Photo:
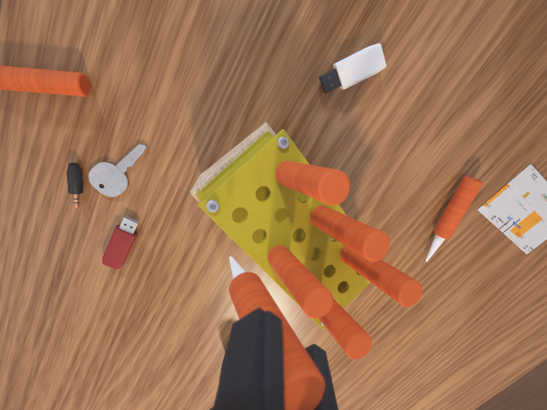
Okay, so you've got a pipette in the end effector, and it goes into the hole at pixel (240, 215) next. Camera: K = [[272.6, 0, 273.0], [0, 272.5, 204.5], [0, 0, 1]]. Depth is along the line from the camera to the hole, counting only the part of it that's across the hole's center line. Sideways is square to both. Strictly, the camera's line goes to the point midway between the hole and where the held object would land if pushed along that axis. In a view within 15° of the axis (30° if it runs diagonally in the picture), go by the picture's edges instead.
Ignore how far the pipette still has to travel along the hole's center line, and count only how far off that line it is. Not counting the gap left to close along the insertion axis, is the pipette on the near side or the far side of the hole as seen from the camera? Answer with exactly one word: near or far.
far

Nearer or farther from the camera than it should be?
farther

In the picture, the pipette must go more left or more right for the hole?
More right

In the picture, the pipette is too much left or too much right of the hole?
Too much left

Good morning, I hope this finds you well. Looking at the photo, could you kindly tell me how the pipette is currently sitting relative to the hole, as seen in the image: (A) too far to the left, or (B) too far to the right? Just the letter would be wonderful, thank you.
A

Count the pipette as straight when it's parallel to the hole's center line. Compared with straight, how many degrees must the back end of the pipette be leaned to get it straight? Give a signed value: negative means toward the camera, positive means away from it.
-2.3°
